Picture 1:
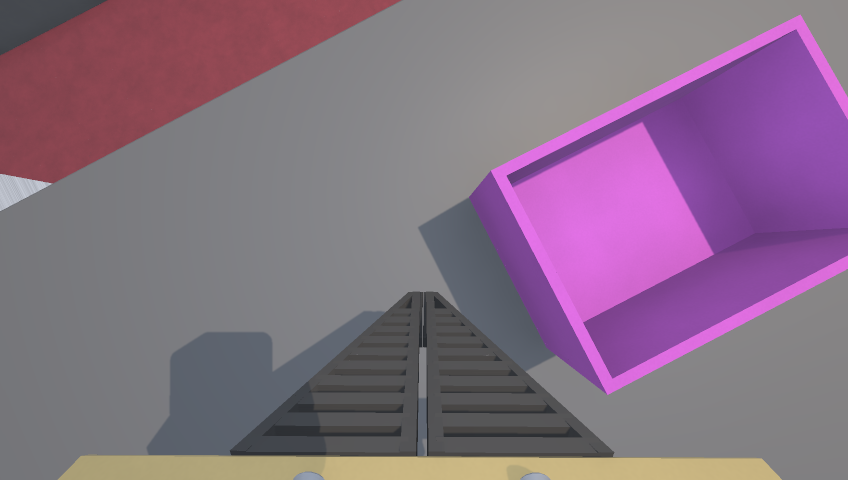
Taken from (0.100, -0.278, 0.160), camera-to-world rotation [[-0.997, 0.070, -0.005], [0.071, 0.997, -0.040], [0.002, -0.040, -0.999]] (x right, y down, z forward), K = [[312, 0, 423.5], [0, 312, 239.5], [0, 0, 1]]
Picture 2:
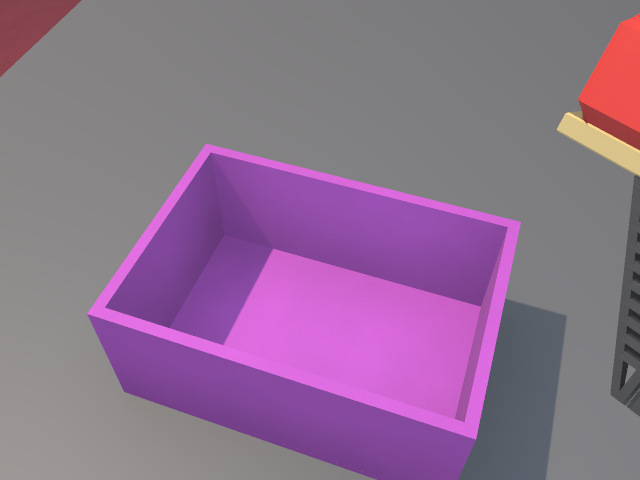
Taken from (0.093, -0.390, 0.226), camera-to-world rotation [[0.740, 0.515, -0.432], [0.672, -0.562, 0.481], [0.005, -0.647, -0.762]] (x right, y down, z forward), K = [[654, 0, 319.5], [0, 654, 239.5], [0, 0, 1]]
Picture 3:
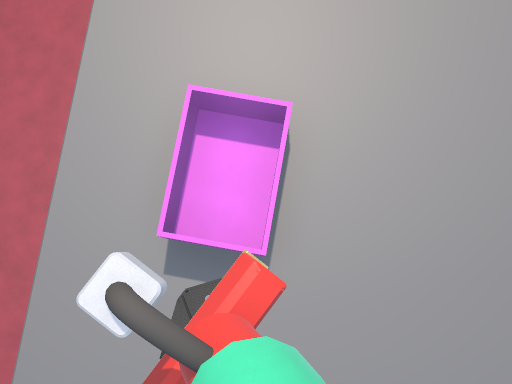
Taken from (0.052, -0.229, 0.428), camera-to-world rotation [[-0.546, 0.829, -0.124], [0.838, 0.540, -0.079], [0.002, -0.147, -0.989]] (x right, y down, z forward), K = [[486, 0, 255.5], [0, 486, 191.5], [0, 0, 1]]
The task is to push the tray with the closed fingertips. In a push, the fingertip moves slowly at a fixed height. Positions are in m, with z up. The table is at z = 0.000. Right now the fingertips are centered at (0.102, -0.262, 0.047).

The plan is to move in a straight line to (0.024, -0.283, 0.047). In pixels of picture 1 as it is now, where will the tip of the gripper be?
(631, 222)

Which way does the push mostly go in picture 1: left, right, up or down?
right

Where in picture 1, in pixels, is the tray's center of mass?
(641, 211)

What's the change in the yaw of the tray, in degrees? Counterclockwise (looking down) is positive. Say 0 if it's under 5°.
0

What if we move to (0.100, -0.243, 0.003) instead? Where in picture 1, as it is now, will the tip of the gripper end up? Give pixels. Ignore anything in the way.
(429, 323)

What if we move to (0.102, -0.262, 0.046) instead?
(423, 296)
